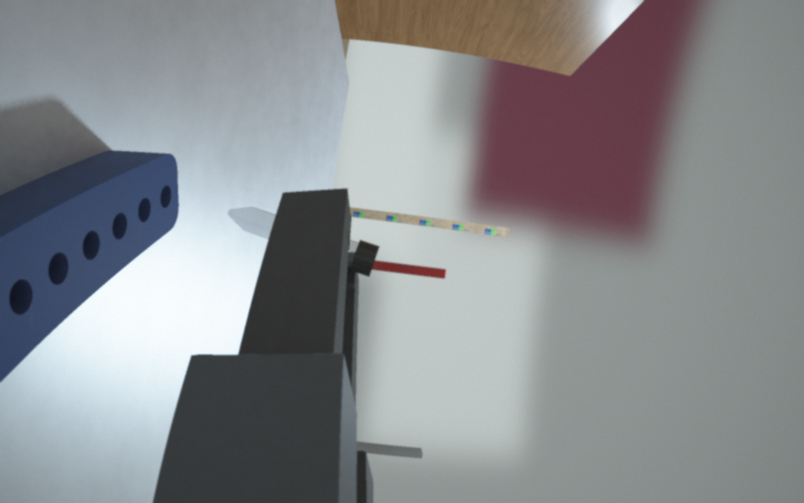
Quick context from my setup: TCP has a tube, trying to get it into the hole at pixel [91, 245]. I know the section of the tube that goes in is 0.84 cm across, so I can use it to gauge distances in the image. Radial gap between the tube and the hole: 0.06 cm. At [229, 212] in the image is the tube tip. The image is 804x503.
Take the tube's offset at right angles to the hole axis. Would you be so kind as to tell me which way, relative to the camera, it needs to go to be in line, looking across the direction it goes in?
Toward the camera
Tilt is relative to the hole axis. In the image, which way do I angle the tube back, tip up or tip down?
Tip down
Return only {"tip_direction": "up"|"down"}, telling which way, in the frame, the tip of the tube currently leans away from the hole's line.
{"tip_direction": "up"}
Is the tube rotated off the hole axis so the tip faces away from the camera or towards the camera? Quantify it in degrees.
1 degree towards
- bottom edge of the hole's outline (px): [89, 260]
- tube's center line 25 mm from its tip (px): [297, 235]
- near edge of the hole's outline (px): [82, 244]
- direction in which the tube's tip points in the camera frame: [-0.95, -0.32, -0.05]
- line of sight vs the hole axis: 51 degrees
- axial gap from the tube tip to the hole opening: 42.1 mm
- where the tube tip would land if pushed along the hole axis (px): [126, 200]
